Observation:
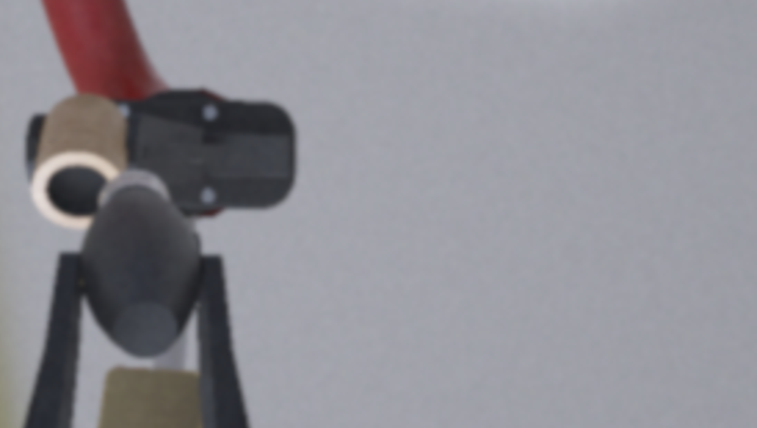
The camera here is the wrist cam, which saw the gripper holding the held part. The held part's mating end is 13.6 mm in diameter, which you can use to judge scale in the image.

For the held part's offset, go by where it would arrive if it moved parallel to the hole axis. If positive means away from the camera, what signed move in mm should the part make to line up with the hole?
+15.8 mm
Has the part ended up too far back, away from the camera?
No
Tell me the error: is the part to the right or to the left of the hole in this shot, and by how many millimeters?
To the right, 11.8 millimeters
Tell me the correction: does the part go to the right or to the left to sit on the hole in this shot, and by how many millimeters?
To the left, 11.8 millimeters
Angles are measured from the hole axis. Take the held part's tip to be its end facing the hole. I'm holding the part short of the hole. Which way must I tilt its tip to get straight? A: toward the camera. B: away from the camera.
A
